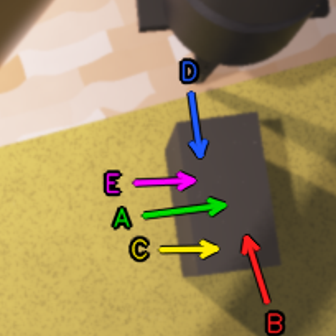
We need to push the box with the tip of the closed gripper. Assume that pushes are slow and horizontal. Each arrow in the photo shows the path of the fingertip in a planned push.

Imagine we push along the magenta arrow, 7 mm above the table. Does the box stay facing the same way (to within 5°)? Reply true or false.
false
